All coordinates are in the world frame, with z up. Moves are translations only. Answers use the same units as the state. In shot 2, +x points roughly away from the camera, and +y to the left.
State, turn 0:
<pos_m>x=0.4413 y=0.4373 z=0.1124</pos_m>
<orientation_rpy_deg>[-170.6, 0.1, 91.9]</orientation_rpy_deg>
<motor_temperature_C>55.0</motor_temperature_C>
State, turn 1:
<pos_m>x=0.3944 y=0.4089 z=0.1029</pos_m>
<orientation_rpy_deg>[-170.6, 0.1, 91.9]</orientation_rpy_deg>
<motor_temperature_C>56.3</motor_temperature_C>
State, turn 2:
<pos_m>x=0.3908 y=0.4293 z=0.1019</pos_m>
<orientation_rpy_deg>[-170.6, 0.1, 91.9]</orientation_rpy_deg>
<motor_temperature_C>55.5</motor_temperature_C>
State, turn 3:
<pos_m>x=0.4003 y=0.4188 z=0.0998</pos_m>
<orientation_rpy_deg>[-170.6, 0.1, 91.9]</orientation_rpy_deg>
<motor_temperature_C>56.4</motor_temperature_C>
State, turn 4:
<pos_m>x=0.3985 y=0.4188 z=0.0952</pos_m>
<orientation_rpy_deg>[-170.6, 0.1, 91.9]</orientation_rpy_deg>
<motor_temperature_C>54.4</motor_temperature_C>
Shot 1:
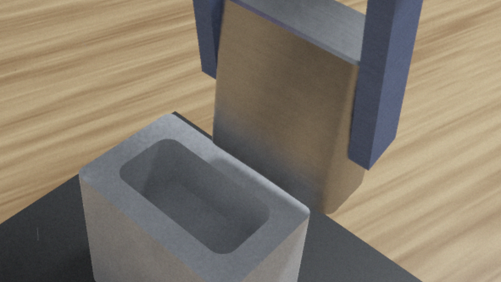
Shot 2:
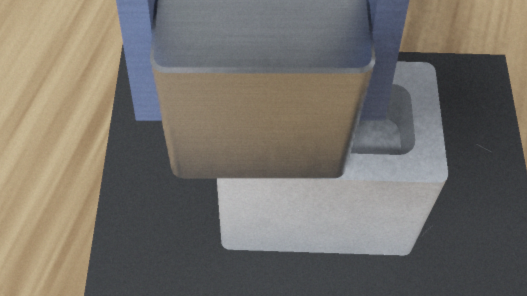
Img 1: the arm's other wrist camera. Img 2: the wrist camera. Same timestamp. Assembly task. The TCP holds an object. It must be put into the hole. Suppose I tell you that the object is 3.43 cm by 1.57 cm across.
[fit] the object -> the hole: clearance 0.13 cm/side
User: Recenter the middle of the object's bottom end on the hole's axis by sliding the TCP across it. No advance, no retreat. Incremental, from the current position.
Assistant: x=0.0138 y=-0.0157 z=0.0000

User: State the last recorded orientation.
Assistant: [-170.6, 0.1, 91.9]

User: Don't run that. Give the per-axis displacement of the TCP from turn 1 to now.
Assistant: x=0.0041 y=0.0099 z=-0.0077
